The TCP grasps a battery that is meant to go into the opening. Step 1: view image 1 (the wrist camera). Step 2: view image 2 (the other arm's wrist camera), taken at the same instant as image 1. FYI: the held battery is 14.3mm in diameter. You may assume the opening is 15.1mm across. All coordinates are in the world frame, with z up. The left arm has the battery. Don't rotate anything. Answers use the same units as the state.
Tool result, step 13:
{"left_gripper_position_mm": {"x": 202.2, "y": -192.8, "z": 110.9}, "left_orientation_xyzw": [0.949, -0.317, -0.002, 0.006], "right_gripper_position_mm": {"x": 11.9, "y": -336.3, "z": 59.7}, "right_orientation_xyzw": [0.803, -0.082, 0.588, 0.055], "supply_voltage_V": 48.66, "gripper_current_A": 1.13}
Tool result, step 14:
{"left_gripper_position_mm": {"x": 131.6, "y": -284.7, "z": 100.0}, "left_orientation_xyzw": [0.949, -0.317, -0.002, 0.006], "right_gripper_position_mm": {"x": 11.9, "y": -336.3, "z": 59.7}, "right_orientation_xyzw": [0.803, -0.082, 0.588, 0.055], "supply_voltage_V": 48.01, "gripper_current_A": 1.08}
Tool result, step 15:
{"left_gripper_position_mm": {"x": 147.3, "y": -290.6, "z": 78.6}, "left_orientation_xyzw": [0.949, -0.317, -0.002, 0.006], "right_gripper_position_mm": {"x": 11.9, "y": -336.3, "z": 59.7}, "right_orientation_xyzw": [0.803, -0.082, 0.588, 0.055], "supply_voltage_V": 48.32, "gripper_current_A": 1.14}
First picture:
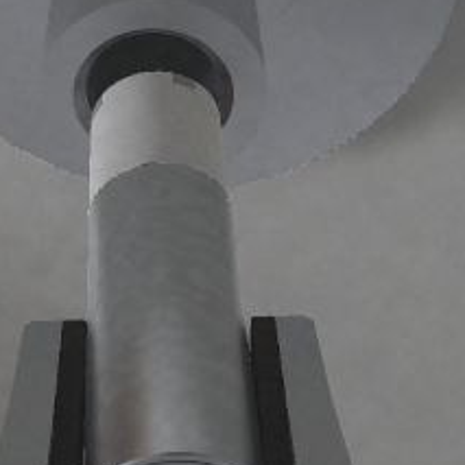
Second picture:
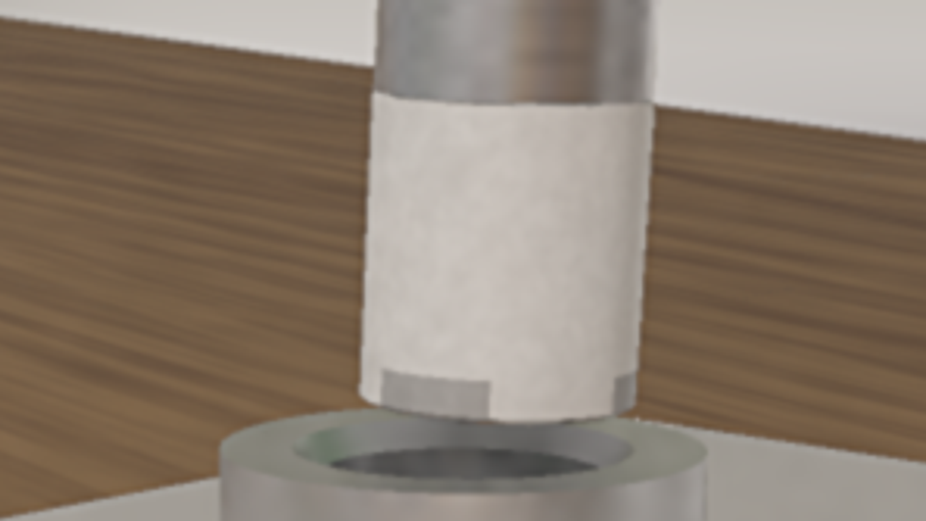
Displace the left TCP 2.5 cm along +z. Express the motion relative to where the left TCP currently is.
{"x": 0.0, "y": 0.0, "z": 25.0}
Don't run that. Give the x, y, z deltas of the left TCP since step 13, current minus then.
{"x": -54.9, "y": -97.8, "z": -32.3}
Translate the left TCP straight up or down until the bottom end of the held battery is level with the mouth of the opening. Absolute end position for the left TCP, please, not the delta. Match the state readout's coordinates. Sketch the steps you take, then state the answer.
Now at {"x": 147.3, "y": -290.6, "z": 78.6}
Move by {"x": 0.0, "y": 0.0, "z": -2.3}
x: 147.3 + 0.0 = 147.3
y: -290.6 + 0.0 = -290.6
z: 78.6 - 2.3 = 76.3
So: {"x": 147.3, "y": -290.6, "z": 76.3}
